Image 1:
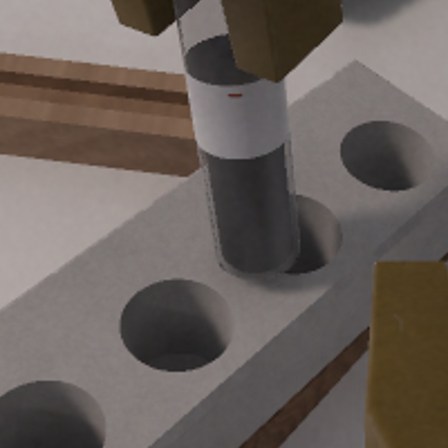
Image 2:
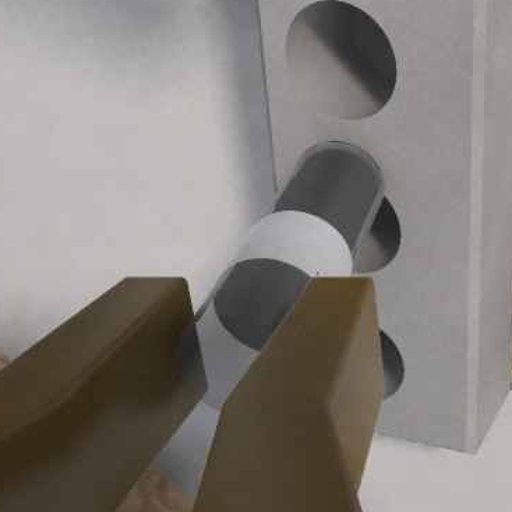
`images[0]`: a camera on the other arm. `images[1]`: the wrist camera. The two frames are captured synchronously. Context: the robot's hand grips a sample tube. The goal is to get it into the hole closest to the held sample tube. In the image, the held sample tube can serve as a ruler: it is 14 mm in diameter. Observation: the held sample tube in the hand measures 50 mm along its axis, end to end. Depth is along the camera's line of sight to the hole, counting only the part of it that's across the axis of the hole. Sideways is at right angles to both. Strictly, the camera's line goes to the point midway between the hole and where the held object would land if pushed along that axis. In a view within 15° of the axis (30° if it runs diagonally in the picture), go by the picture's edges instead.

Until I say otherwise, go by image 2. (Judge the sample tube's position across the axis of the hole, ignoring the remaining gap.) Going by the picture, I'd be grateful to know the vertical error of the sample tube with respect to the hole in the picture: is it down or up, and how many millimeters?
Up, 6.1 mm

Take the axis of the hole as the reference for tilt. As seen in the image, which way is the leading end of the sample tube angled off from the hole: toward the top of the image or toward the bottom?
top

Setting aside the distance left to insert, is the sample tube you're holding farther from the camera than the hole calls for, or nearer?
Nearer

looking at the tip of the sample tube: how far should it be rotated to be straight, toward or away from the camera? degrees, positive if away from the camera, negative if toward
-8°
